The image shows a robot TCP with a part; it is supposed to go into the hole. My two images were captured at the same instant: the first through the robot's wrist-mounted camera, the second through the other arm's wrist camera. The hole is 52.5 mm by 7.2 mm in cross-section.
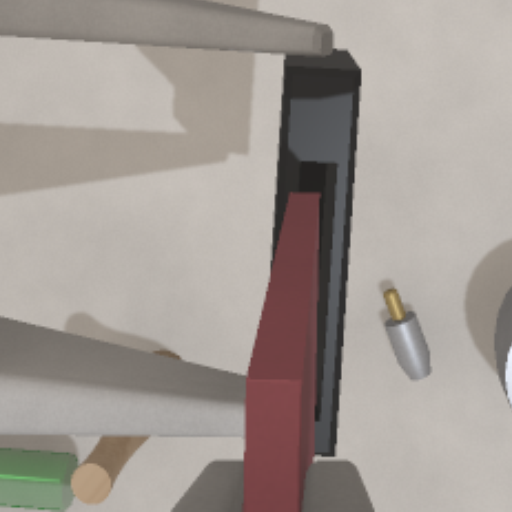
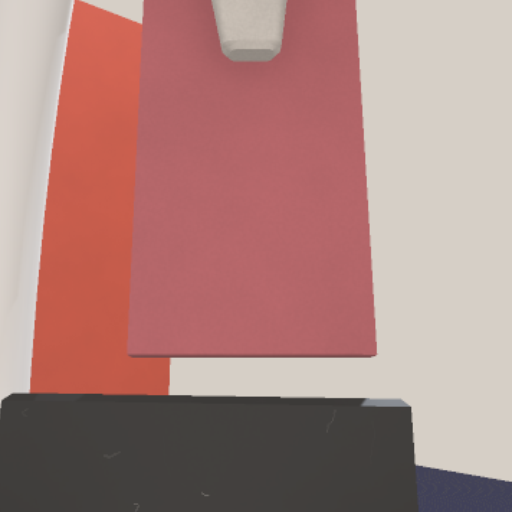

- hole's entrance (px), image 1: (310, 291)
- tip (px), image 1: (302, 324)
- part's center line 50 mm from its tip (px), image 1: (288, 445)
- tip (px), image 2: (251, 356)
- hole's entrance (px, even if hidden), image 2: (234, 398)
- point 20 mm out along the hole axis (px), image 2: (235, 302)
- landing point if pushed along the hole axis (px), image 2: (251, 398)
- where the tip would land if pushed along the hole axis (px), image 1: (301, 308)

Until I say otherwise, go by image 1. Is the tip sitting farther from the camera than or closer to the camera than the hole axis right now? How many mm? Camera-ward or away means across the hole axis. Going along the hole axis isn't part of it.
farther, 3.4 mm

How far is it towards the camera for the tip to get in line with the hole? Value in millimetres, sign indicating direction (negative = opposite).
3.4

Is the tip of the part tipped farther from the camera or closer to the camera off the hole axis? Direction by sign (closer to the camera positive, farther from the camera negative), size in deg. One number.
-1

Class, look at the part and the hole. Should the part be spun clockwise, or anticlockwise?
clockwise

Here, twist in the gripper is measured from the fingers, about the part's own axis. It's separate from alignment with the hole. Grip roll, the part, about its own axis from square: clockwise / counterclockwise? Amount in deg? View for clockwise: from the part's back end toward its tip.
clockwise, 2°

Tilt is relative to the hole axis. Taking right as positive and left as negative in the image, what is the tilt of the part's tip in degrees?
3°

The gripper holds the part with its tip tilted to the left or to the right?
The tip is tilted to the right.

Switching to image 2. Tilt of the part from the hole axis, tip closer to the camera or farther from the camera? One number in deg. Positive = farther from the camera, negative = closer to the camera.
3

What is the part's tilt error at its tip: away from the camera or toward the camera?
The tip is off by 3° away from the camera.

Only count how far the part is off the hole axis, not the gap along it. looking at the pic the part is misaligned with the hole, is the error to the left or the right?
to the right

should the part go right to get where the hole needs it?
no
